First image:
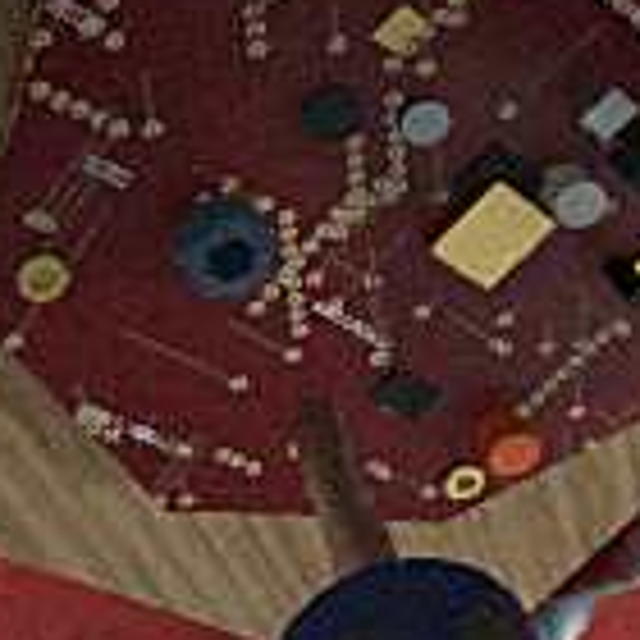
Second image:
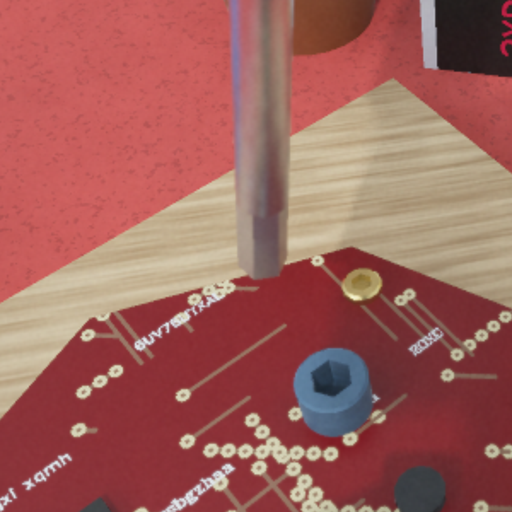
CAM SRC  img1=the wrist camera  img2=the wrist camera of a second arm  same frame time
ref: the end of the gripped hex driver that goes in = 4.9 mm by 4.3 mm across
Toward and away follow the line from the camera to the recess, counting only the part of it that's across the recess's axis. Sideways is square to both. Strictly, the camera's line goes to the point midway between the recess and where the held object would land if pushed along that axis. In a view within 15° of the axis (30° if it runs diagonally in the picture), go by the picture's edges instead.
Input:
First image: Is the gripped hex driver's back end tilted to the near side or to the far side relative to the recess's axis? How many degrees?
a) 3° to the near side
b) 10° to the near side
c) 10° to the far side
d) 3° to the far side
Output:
b

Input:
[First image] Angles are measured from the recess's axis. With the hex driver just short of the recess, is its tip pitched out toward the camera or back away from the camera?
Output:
Back away from the camera

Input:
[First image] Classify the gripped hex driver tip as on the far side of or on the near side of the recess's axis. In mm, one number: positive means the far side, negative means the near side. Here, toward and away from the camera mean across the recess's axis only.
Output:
3.8

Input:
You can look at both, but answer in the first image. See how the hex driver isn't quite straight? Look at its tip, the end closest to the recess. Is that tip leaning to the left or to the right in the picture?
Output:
Right
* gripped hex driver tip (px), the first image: (314, 417)
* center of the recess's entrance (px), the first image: (231, 260)
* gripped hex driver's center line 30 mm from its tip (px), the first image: (374, 589)
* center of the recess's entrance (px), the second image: (331, 378)
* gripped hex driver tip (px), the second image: (262, 263)
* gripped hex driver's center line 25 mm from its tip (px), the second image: (261, 76)
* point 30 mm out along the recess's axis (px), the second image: (295, 233)
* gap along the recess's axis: 27.2 mm
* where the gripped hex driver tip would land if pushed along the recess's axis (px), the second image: (301, 391)
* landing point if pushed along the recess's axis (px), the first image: (254, 283)
